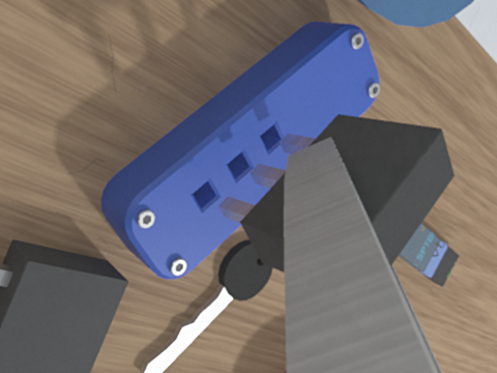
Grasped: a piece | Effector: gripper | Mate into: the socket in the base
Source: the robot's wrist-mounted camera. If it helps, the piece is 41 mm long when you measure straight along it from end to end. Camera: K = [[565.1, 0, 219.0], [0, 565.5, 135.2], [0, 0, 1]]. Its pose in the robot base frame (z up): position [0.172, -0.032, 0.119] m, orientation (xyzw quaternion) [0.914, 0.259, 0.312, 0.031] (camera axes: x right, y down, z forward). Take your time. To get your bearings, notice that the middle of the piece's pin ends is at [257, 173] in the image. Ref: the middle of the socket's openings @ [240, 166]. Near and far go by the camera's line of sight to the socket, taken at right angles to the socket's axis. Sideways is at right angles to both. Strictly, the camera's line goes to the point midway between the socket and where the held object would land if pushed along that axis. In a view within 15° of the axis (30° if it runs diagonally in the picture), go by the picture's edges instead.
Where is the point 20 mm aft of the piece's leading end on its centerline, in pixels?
[320, 190]
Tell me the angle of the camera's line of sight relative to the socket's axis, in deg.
40
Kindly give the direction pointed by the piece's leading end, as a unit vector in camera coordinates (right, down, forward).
[-0.65, -0.14, 0.75]
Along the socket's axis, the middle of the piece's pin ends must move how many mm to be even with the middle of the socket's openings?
7.4 mm
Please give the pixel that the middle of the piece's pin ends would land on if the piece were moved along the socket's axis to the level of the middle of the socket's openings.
[239, 165]
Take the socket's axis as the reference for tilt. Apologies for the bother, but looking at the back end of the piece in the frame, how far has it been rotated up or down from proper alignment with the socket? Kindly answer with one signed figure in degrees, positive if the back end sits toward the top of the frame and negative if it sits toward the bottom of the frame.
+6°
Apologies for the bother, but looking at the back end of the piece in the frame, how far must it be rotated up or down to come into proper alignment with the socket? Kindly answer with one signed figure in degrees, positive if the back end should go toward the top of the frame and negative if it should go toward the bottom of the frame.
-6°
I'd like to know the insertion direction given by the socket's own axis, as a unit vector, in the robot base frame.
[0.00, 0.00, -1.00]
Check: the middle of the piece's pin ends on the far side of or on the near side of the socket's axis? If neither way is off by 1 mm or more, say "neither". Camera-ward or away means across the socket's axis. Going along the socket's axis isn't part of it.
neither
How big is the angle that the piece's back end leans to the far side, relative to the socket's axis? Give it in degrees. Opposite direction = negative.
+4
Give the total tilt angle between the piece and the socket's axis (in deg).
8
